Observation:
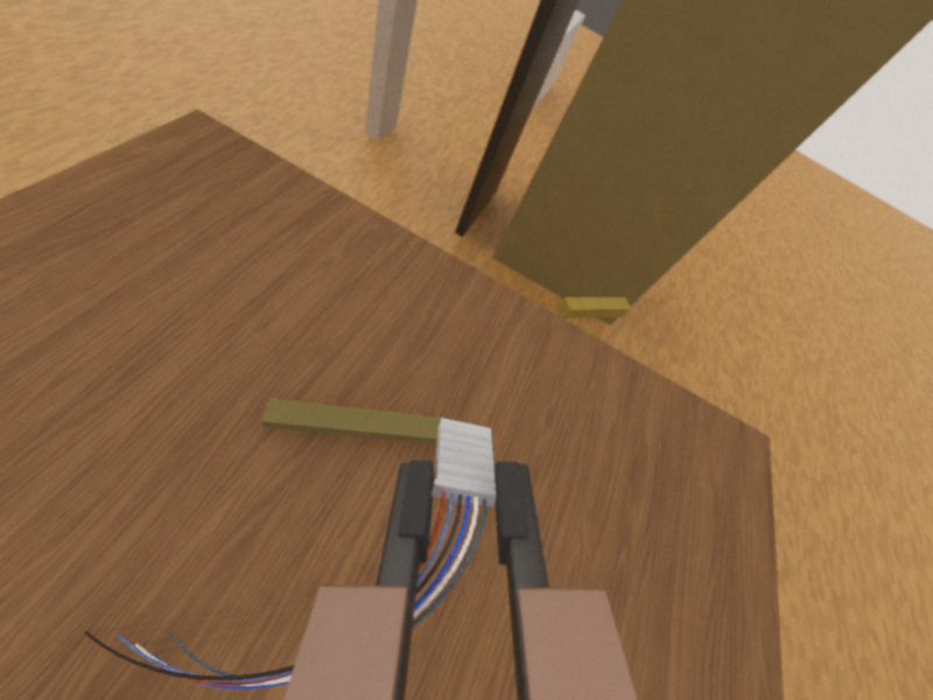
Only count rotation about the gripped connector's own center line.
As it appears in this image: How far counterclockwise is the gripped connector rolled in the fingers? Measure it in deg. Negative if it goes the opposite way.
-15
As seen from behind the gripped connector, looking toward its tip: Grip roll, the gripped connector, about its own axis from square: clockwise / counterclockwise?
Clockwise
